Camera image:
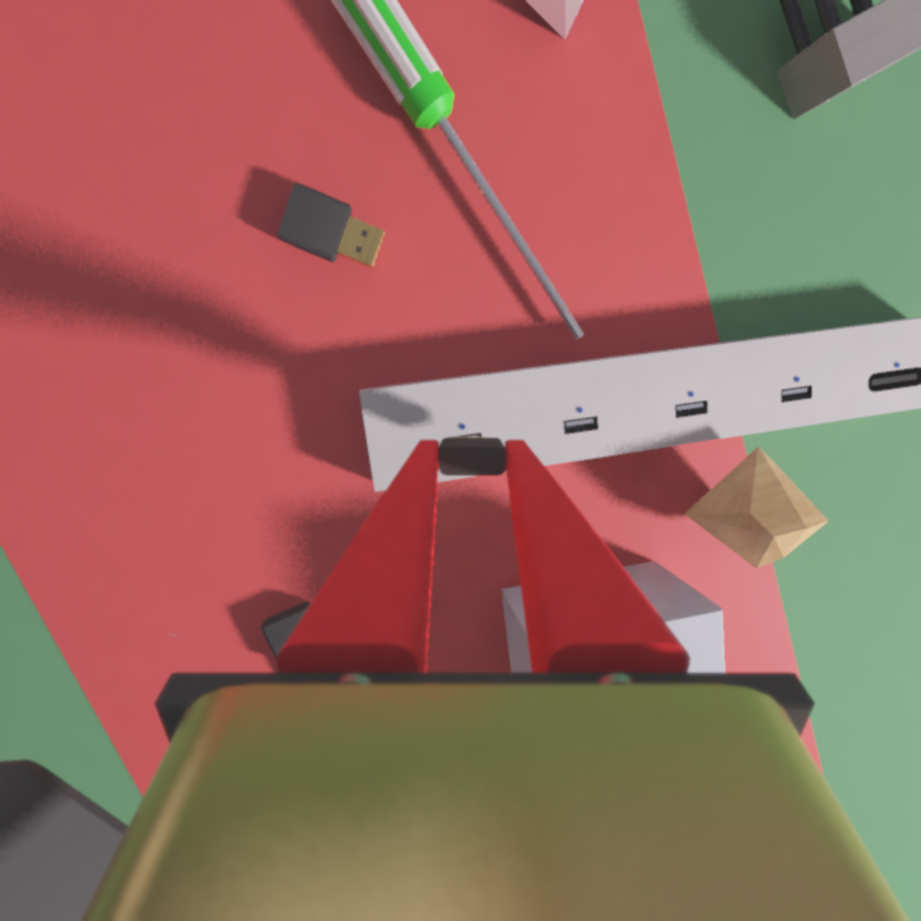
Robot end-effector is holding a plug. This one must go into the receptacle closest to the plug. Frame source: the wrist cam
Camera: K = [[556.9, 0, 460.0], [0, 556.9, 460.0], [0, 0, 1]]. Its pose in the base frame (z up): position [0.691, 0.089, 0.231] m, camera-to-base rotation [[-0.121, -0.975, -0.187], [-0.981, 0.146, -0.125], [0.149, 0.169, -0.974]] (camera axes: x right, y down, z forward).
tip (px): (470, 443)
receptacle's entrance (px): (464, 442)
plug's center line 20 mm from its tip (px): (471, 454)
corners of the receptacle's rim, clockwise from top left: (444, 437), (481, 432), (483, 446), (446, 452)
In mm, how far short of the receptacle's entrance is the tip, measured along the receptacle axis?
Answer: Unclear when looking along the axis: about 1 to 21 mm. A side view would settle it.
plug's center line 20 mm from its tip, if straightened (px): (482, 453)
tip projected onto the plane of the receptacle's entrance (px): (466, 440)
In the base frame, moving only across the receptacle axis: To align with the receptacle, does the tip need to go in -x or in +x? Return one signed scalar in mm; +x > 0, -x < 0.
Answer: -0.6
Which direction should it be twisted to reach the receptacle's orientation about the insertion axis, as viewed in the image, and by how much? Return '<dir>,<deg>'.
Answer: counterclockwise,7
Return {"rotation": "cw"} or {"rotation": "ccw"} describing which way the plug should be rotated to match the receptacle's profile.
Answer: {"rotation": "ccw"}
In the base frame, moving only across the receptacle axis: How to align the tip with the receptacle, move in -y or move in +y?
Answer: +y
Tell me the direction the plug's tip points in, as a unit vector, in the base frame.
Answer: [0.00, -0.15, -0.99]
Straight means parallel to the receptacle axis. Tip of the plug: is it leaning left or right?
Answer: Right.
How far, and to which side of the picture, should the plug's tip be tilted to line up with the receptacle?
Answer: 9° to the left
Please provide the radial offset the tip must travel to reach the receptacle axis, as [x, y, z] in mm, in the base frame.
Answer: [-0.6, 0.7, 0.0]
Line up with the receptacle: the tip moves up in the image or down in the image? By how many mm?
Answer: 0.7 mm down
